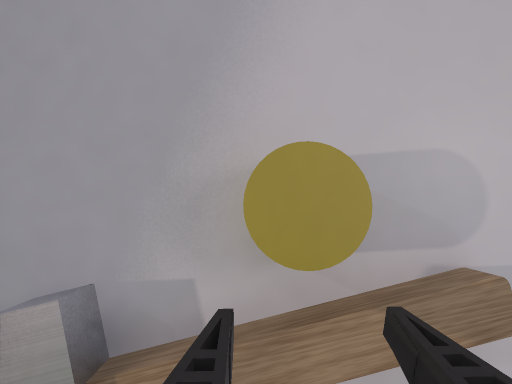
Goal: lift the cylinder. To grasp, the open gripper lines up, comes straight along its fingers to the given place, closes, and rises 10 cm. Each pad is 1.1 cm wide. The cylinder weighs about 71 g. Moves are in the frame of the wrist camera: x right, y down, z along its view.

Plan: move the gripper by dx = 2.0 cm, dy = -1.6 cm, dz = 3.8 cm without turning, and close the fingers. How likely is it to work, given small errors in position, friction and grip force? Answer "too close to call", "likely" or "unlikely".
unlikely

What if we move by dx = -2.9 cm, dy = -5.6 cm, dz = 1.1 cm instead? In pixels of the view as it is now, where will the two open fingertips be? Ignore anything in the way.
(157, 155) and (294, 156)

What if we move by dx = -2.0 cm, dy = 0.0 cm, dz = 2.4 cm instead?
(188, 297) and (311, 296)

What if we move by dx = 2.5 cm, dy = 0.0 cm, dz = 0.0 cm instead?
(309, 322) and (459, 320)
